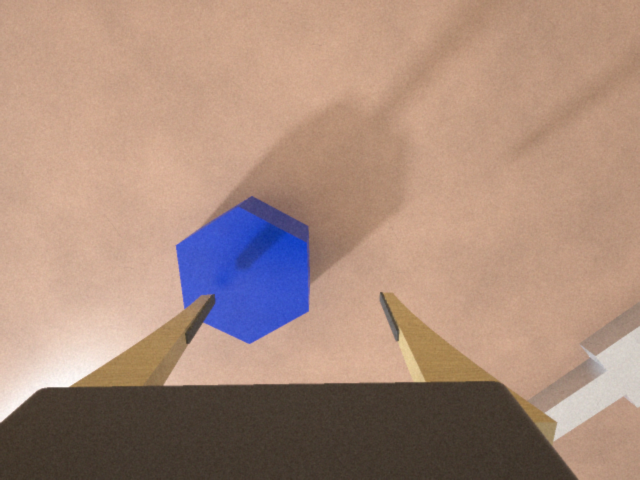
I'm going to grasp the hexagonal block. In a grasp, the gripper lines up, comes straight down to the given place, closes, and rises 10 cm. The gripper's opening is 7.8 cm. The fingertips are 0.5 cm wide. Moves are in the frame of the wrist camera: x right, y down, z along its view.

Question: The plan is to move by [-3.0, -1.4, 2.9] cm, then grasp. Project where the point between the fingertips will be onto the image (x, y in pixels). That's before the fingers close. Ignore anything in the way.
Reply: [246, 263]

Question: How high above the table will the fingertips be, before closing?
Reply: 1.2 cm

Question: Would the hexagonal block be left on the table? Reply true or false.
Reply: false
